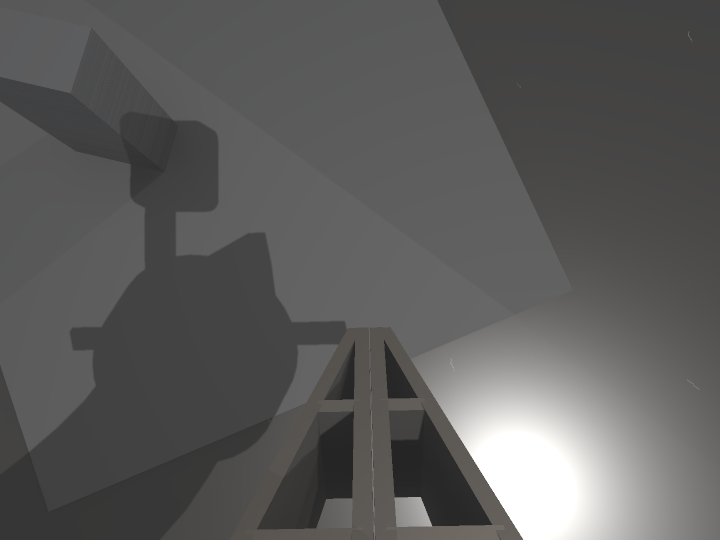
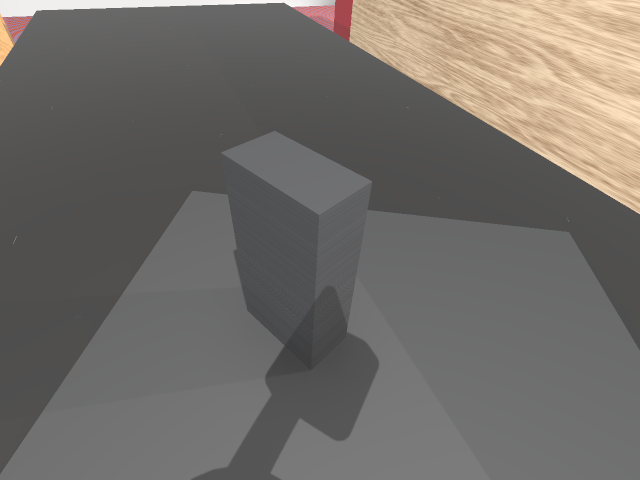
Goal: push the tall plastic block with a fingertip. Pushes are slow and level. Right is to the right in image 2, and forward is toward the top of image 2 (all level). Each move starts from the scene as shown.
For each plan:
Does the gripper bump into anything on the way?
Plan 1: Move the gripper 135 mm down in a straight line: No
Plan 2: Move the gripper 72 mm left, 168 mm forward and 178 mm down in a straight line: Yes
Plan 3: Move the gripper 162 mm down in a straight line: No
